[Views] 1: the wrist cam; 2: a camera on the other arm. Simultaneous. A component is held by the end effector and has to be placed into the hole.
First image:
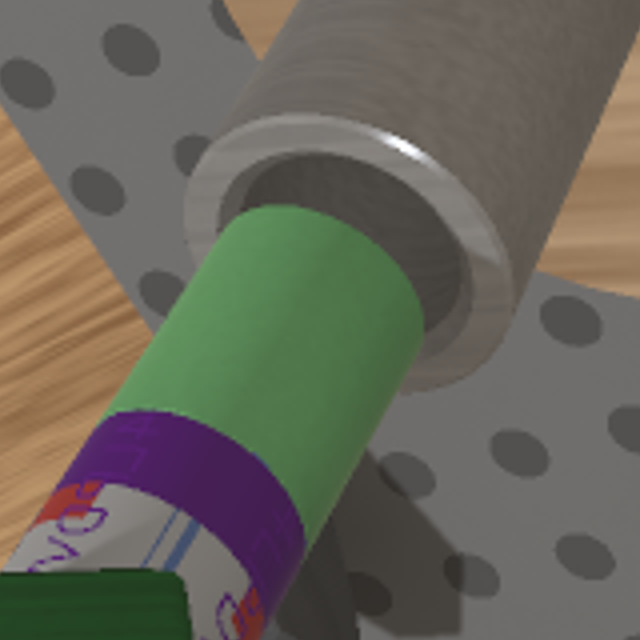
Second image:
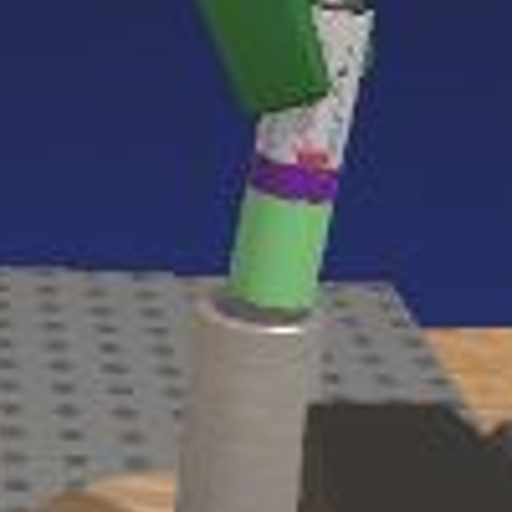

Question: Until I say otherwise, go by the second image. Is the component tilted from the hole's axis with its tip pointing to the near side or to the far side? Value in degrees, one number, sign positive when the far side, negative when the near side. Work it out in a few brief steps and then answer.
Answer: If it were straight, the component would be seen about 71° from end-on
It's seen about 73° from end-on
Its rear end leans 73 - 71 = 2° to the far side, so its tip points to the near side
So: -2

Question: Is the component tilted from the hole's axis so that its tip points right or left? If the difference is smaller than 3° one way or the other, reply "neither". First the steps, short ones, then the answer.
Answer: Tip at (269,295)
30 mm back along its center line: (304,123)
If it were straight, that would be at (288,122)
The difference has a component of 16.5 px right
At about 6.19 px/mm, that's 16.5 / 6.19 = 2.7 mm
Its rear end leans asin(2.7 / 30) = 5° that way, so its tip points left
So: Left

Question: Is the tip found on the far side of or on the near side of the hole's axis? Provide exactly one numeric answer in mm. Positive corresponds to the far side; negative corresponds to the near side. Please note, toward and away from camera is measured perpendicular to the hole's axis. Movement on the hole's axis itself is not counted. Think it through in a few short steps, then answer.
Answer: The second image: tip at (269,295), hole at (260,306)
The first image: tip at (321,290), hole at (343,261)
Let g be the gap along the axis, d the offset away from the second image's camera, and s the offset to the right in the second image
s ≈ 1.2 mm
In the second image it looks 1.9 mm out along the axis: 0.94 g + 0.34 d = 1.9
In the first image it looks -0.4 mm across the axis (right is positive): 0.65 d - 0.76 s = -0.4
Solving: g = 1.7 mm, d = 0.8 mm
So: 0.8
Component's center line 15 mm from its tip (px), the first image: (219,459)
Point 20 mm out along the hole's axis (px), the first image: (228,478)
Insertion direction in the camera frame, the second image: [-0.07, 0.96, 0.27]
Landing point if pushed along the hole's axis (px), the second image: (268,305)
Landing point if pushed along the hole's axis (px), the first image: (330,272)

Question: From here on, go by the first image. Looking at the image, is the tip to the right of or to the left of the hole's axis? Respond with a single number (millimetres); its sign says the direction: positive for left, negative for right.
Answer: 0.4

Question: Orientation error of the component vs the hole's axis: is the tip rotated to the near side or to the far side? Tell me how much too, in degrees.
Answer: 5° to the near side

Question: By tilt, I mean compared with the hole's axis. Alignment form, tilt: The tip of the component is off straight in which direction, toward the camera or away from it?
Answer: The tip is off straight by 5° toward the camera.
